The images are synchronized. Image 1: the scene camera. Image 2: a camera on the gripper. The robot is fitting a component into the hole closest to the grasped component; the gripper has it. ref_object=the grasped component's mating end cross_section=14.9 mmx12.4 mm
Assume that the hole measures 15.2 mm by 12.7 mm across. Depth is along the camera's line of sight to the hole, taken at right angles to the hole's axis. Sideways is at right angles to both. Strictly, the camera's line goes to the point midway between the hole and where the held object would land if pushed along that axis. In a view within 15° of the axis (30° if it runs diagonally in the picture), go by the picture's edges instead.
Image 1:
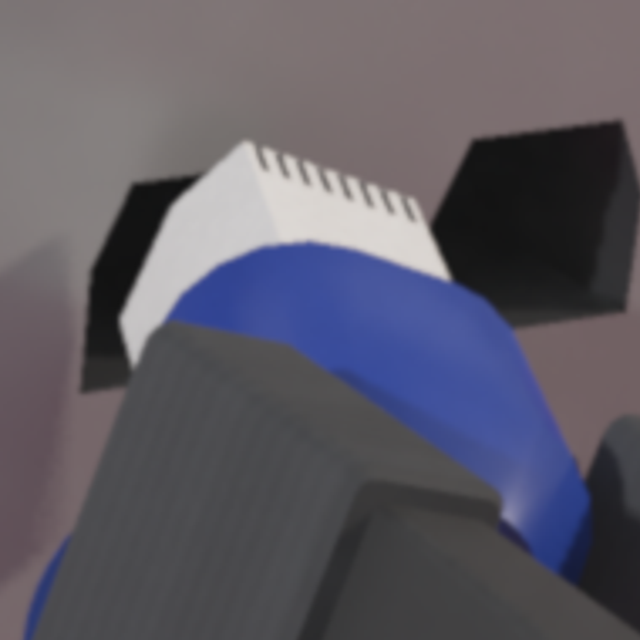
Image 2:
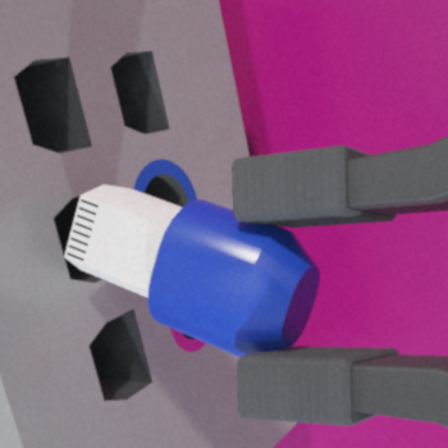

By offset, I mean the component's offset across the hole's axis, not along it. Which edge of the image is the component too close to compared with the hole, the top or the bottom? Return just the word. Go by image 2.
top

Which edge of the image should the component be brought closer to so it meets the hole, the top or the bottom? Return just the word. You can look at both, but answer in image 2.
bottom

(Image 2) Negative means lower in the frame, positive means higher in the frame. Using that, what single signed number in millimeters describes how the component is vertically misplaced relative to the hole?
+2 mm

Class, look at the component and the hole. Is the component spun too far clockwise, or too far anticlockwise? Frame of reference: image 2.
clockwise

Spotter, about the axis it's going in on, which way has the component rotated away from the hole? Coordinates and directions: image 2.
Clockwise

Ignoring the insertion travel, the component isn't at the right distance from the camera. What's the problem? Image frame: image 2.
It's too close to the camera.

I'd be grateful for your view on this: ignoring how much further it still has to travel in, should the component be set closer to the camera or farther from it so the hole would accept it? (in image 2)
farther

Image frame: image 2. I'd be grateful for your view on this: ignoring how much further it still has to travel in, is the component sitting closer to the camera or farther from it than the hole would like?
closer

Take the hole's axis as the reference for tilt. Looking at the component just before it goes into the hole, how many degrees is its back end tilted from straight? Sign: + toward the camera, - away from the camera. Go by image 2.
-6.8°

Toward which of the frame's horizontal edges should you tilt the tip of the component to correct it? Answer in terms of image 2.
Toward the bottom edge

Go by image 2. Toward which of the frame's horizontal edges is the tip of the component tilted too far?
Toward the top edge
